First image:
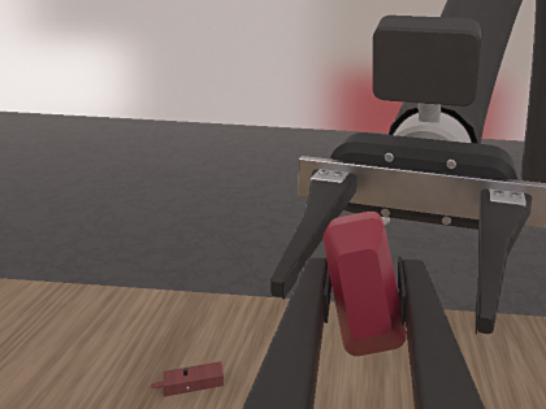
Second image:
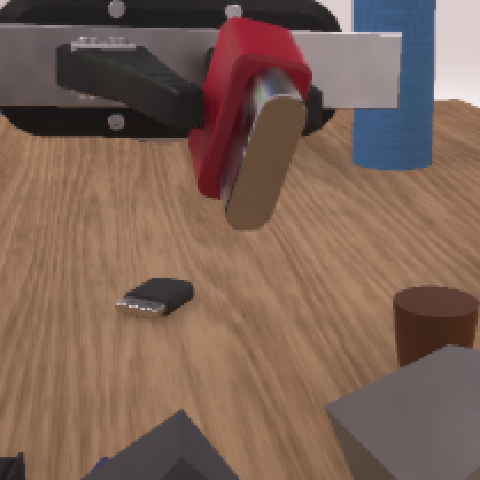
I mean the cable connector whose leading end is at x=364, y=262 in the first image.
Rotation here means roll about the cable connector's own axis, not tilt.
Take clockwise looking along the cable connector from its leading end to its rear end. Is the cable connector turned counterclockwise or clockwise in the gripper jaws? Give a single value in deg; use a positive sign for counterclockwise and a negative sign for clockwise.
-12
